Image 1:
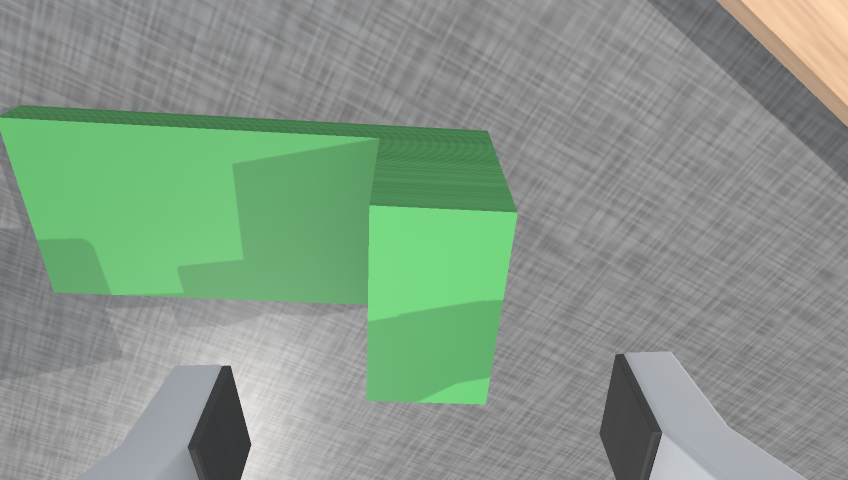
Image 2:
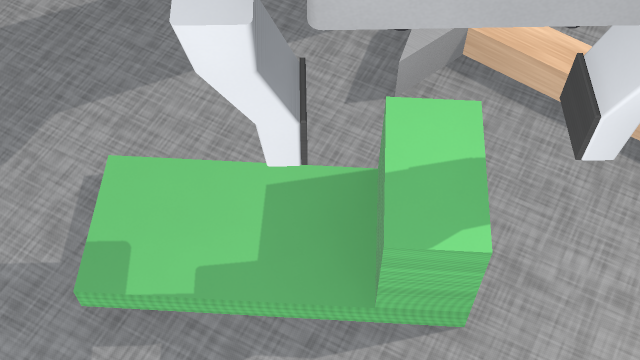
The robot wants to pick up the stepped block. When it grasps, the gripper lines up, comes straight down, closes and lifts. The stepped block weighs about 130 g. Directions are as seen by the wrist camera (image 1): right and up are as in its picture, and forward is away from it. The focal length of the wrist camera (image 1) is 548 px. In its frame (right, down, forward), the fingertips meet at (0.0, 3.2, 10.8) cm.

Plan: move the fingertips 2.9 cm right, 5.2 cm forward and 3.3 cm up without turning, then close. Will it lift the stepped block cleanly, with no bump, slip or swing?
No.
